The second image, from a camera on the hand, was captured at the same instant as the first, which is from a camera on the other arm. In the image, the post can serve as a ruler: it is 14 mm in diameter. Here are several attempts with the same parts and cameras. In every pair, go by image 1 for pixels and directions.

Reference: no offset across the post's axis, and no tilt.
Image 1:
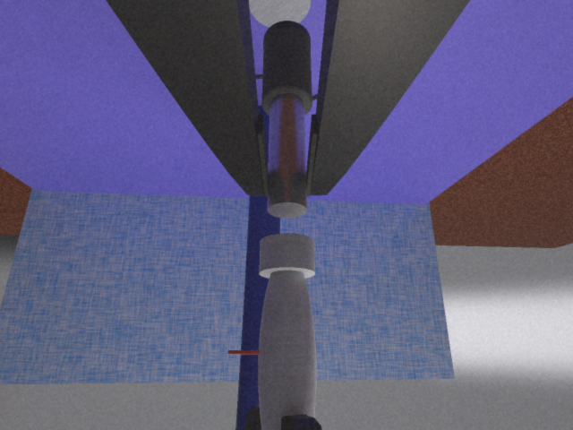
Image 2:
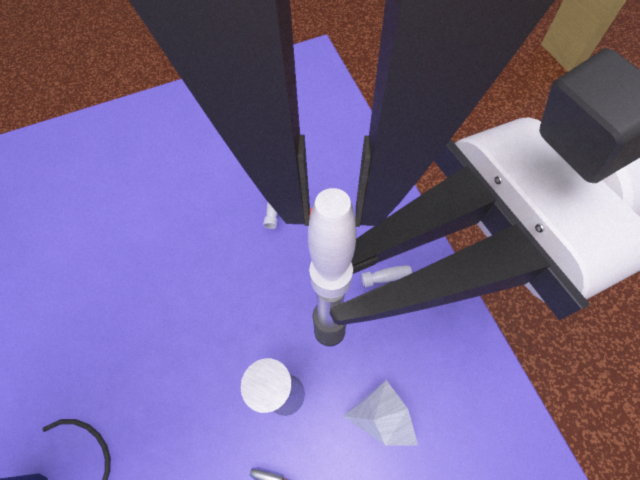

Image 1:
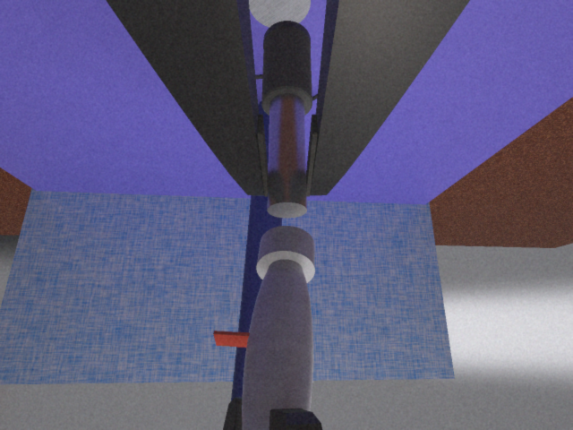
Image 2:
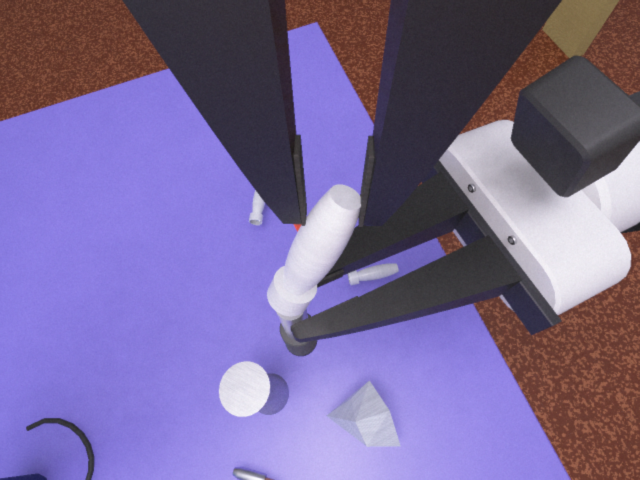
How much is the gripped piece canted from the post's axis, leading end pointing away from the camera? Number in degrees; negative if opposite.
25
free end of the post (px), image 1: x=287, y=210

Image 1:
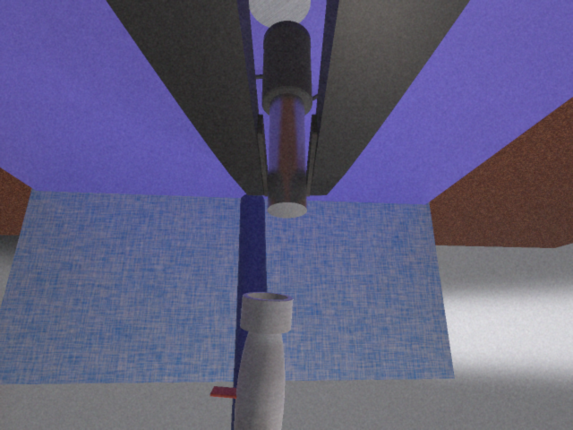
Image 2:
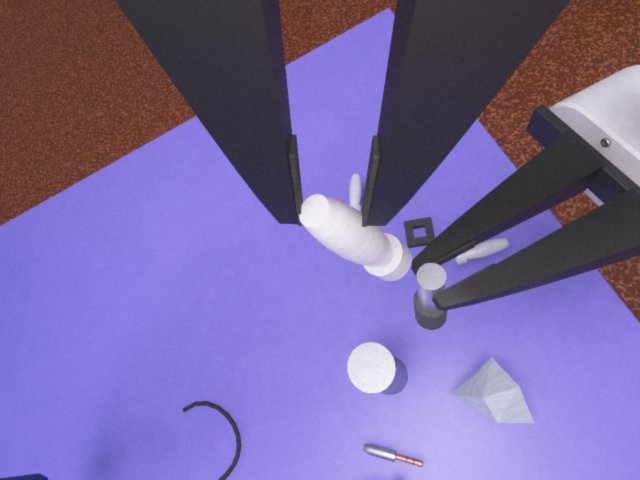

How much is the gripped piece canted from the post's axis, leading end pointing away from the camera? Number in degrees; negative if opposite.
-18
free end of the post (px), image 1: x=287, y=210

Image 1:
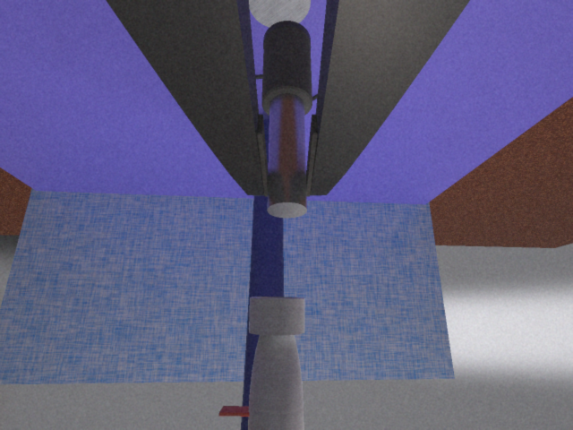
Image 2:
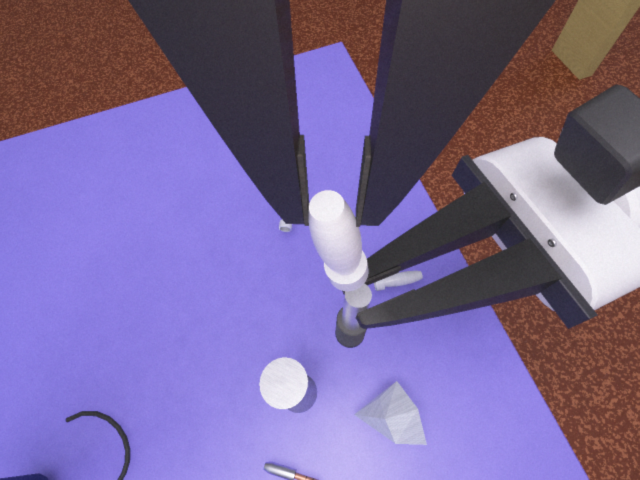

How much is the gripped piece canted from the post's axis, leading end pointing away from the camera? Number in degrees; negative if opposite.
-10
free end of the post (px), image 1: x=287, y=210

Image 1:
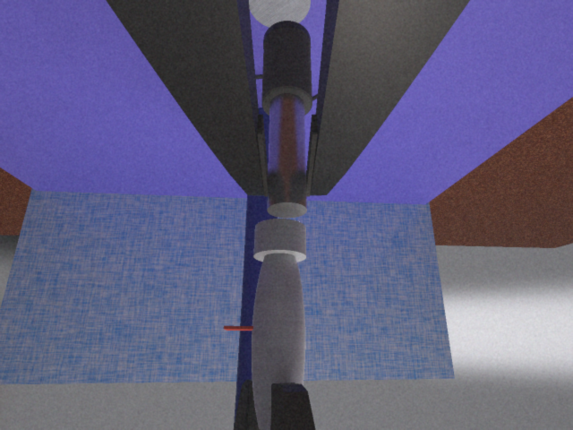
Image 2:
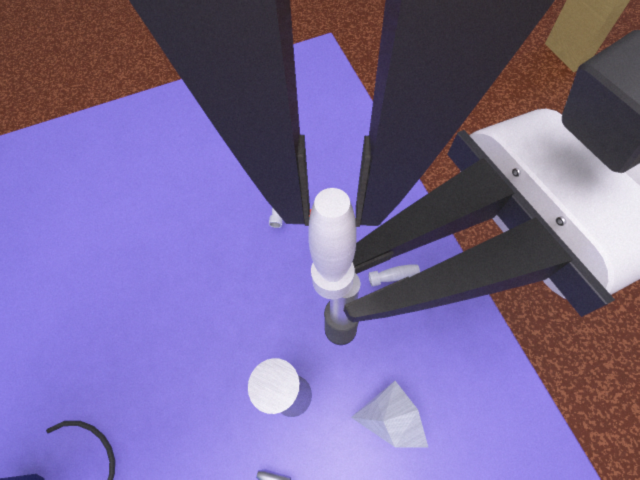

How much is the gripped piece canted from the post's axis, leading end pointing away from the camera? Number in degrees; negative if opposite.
0
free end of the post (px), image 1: x=287, y=210

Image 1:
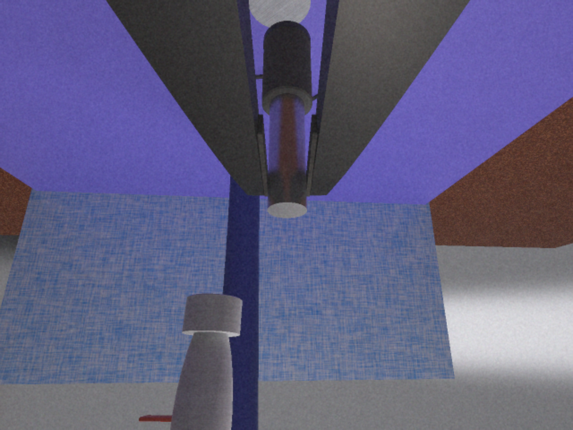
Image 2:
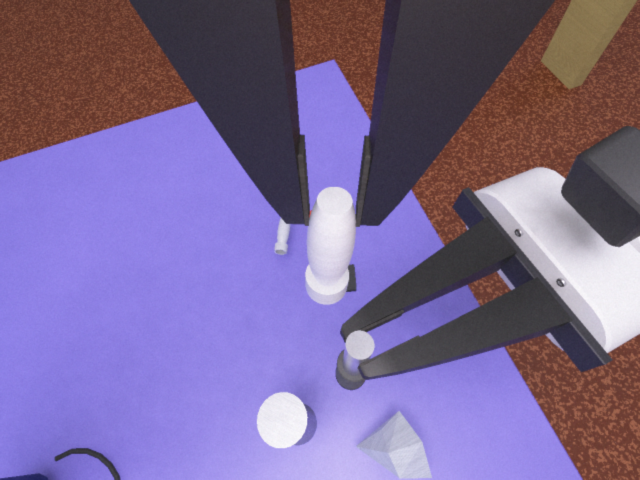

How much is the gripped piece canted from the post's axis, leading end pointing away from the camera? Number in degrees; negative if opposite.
3
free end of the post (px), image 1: x=287, y=210
